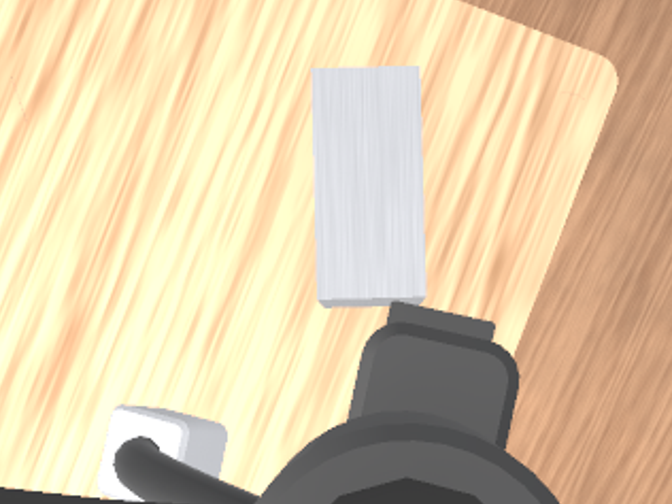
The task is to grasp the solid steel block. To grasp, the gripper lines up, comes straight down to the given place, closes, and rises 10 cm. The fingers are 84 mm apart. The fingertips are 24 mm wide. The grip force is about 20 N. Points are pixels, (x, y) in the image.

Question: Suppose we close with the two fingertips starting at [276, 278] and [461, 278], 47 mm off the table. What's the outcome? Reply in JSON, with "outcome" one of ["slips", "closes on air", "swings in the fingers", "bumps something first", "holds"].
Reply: {"outcome": "swings in the fingers"}
